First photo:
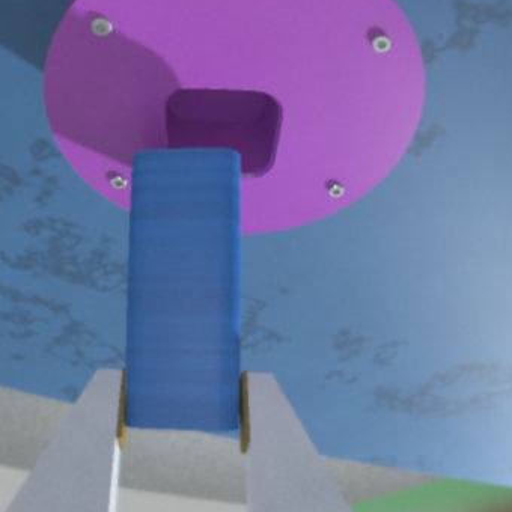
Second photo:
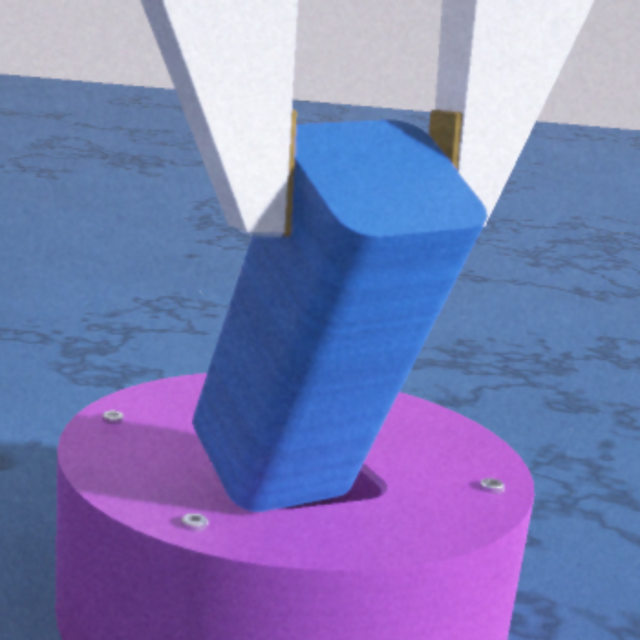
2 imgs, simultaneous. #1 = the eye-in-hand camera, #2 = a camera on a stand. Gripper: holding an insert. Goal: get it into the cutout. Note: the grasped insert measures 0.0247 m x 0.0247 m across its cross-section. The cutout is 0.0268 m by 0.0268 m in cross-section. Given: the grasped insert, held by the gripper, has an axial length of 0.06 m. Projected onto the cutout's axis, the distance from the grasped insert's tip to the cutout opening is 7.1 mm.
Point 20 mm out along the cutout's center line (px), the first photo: (222, 192)
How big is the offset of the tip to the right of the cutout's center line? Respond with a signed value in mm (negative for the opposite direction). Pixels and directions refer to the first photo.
-8
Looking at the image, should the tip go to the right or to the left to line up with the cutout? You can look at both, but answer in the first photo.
Right
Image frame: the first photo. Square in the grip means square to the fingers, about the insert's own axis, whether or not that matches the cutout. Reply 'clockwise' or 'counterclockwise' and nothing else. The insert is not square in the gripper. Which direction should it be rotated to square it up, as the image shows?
clockwise
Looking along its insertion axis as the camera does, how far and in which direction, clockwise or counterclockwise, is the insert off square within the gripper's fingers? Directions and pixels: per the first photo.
It's 6° counterclockwise off square in the fingers.
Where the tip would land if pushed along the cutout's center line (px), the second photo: (269, 485)
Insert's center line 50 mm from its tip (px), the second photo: (362, 231)
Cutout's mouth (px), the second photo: (295, 470)
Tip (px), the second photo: (272, 449)
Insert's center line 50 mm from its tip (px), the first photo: (185, 378)
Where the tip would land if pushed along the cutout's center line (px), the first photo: (189, 149)
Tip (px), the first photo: (188, 168)
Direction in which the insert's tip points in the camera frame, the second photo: [-0.24, 0.65, 0.72]
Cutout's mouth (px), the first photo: (220, 135)
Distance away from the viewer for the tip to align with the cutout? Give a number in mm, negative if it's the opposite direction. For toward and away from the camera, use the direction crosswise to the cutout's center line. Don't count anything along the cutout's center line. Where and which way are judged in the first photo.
-4
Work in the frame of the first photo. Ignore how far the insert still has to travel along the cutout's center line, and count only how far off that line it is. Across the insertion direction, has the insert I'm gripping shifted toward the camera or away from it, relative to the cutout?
It has shifted away from the camera.
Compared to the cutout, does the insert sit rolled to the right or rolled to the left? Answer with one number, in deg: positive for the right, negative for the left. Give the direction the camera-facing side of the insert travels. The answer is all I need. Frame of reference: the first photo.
-6
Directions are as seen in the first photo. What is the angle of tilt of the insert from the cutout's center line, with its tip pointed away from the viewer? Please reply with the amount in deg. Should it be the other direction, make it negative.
-27
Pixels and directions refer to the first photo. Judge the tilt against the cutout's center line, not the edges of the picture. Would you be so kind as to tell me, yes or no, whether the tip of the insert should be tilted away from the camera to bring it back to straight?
Yes
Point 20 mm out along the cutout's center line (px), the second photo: (305, 369)
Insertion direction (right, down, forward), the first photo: [0.03, -0.88, 0.47]
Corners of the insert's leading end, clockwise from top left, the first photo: (128, 150), (240, 147), (240, 184), (146, 186)
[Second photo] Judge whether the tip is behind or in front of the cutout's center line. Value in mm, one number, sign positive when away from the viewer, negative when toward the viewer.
-8
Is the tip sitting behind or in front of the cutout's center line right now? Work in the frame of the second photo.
In front
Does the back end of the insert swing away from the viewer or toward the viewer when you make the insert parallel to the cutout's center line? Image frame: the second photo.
Away
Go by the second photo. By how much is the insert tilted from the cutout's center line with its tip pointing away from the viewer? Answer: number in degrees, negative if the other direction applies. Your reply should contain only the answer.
24
